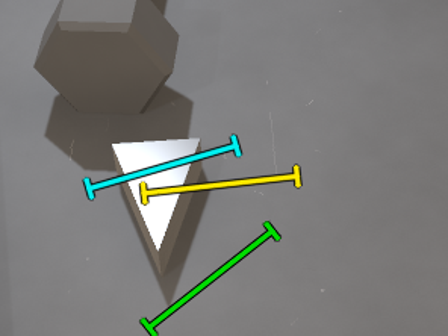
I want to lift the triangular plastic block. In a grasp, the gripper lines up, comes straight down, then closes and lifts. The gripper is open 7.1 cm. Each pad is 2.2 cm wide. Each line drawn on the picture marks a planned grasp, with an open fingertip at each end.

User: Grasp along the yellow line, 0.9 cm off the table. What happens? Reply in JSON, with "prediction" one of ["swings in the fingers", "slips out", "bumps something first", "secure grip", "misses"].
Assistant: {"prediction": "bumps something first"}
